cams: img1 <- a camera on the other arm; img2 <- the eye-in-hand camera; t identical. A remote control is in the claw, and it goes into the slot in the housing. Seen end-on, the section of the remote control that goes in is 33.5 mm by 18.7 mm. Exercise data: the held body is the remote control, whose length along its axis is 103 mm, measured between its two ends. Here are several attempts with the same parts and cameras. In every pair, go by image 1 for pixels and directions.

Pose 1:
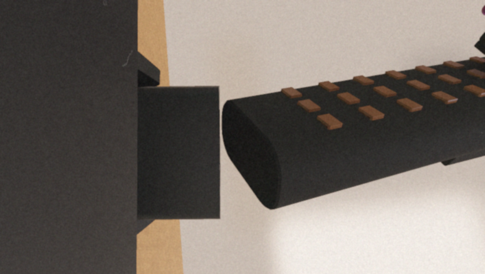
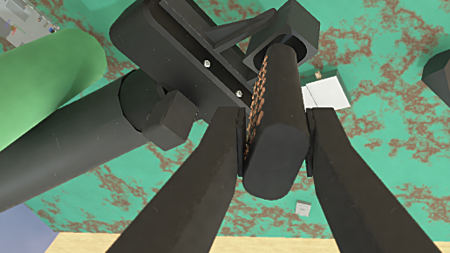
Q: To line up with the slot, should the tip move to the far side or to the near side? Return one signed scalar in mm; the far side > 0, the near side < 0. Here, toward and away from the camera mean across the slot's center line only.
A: 3.9
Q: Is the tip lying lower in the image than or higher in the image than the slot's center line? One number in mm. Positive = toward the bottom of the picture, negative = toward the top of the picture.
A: 3.0
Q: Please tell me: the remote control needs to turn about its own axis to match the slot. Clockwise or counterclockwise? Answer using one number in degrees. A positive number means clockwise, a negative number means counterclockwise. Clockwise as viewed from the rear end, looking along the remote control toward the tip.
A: 23

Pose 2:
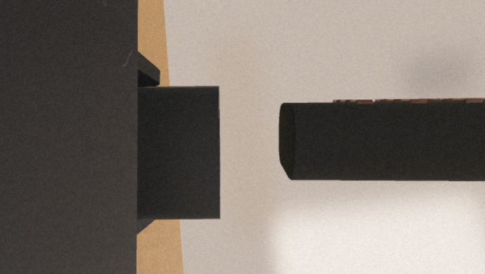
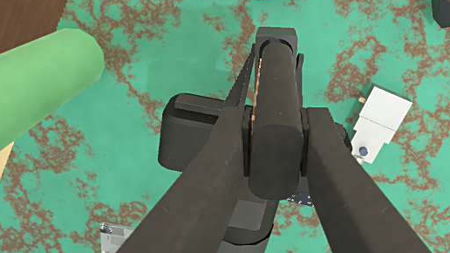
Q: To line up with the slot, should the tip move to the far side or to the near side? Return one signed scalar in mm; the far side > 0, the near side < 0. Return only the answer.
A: -3.1
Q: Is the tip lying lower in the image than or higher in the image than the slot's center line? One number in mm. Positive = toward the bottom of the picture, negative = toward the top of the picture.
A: -0.3
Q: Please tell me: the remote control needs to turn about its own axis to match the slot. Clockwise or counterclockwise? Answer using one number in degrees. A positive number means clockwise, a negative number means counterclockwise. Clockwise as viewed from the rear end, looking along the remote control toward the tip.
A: -3

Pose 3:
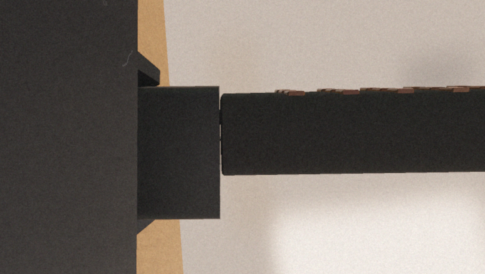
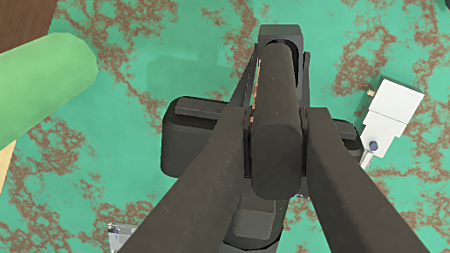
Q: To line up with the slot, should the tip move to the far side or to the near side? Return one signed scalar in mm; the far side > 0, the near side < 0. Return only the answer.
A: 0.4
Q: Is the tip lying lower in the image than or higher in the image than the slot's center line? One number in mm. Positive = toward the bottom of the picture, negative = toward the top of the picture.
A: -2.4
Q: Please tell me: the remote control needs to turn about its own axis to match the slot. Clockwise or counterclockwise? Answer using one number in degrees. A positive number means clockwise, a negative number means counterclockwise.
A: 0
